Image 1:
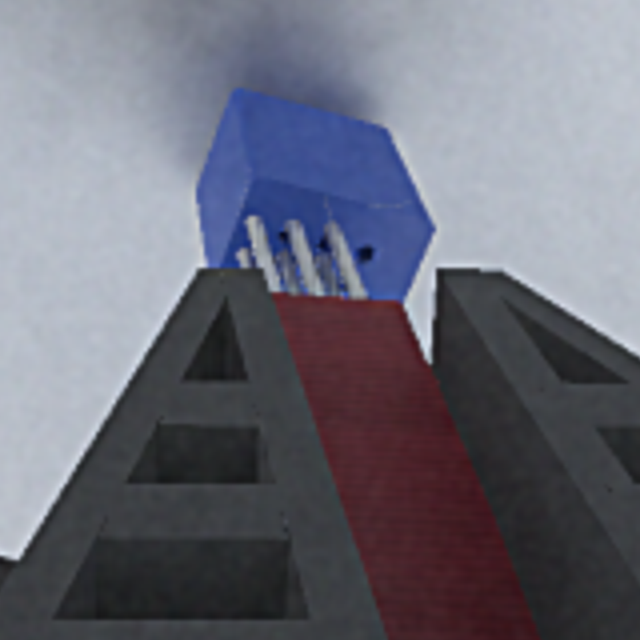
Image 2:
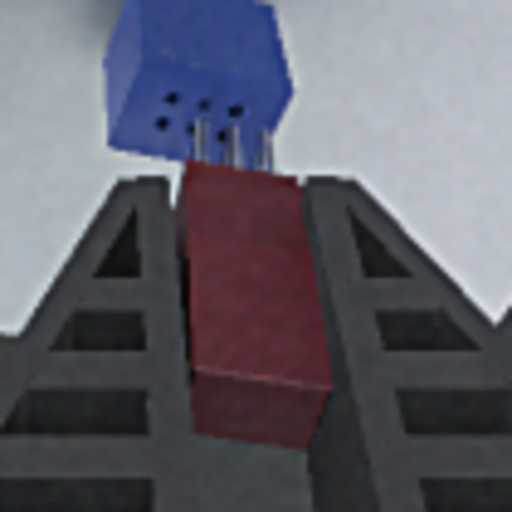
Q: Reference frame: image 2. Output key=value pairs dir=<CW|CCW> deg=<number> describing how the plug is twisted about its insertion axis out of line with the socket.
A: dir=CCW deg=7

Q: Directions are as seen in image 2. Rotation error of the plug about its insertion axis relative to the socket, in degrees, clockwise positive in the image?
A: -7

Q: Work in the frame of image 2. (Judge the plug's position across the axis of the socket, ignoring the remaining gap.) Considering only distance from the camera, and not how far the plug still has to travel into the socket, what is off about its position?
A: It is too far from the camera

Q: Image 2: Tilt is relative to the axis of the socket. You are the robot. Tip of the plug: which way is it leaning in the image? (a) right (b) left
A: a

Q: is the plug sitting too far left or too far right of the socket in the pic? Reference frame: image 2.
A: too far right

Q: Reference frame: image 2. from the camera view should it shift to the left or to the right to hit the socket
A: to the left

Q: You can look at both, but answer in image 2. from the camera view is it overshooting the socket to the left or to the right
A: to the right

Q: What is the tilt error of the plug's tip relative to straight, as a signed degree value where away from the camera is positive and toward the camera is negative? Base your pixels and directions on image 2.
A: +7°

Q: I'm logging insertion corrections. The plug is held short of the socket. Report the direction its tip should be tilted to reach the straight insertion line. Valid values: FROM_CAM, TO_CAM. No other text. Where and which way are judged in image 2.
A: TO_CAM

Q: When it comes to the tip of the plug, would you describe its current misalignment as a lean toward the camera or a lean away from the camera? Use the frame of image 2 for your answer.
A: Away

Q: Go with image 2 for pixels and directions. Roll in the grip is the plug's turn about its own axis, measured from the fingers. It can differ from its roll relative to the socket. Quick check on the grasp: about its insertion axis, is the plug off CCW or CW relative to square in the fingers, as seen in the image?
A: CW

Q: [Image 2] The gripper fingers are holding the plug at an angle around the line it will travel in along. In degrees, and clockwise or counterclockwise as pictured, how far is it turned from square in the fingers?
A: 9 degrees, clockwise

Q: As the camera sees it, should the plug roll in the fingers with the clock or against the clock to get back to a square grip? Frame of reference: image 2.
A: against the clock
